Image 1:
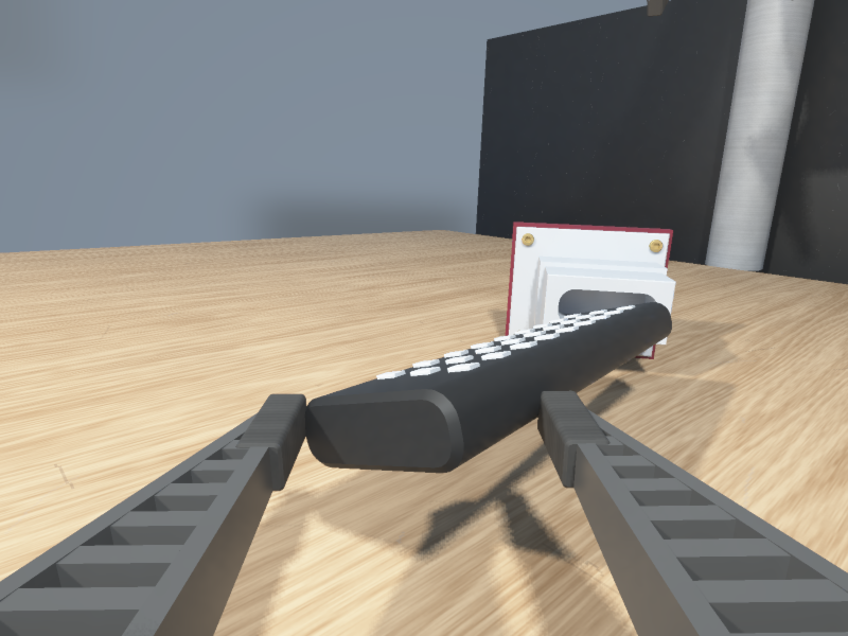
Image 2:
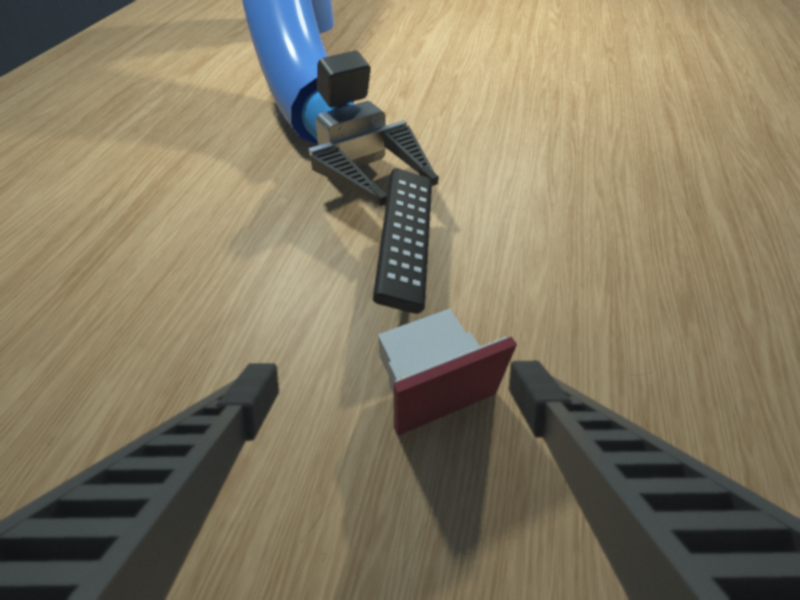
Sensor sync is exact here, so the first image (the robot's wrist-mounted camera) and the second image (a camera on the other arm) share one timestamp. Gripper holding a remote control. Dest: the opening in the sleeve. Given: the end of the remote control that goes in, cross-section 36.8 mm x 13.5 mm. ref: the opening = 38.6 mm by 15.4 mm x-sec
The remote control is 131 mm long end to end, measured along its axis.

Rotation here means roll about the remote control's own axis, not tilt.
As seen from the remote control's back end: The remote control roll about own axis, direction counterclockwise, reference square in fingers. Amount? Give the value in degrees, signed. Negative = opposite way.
+13
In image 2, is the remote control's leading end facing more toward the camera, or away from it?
toward
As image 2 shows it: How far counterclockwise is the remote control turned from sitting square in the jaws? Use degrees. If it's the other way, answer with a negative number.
-13
